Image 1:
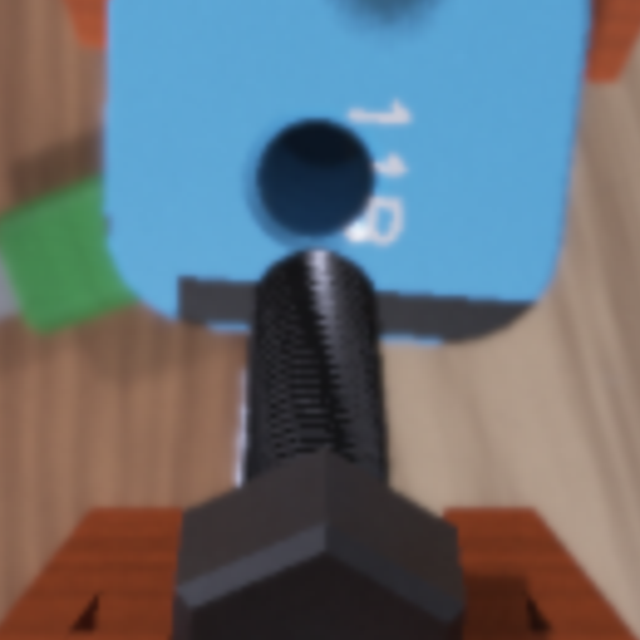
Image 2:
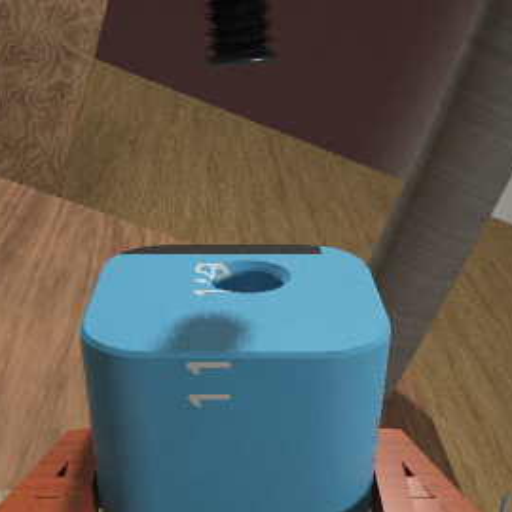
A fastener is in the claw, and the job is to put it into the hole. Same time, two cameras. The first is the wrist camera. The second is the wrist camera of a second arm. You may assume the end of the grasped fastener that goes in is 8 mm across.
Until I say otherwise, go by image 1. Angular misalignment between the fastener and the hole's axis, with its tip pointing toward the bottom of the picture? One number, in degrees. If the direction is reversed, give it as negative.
-6
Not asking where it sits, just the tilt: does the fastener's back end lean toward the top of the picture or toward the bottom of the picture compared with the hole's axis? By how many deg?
6° down
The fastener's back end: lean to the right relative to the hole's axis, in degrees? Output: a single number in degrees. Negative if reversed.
2
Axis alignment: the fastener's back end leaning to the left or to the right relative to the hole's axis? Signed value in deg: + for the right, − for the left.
2
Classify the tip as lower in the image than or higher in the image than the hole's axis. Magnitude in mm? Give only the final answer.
3 mm lower
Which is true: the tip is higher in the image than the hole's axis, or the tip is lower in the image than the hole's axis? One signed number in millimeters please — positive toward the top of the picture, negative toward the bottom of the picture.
-3
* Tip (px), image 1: (314, 307)
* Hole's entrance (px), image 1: (315, 181)
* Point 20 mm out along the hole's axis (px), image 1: (304, 255)
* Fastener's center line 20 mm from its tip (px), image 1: (314, 451)
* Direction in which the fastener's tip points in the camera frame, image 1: [0.02, -0.52, 0.85]
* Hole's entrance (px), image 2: (247, 275)
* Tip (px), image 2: (240, 62)
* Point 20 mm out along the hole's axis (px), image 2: (249, 91)
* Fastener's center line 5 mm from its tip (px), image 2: (238, 7)
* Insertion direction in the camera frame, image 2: [0.00, 0.83, 0.56]
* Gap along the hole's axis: 22 mm
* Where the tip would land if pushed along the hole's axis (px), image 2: (239, 268)
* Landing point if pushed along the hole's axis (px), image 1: (325, 218)
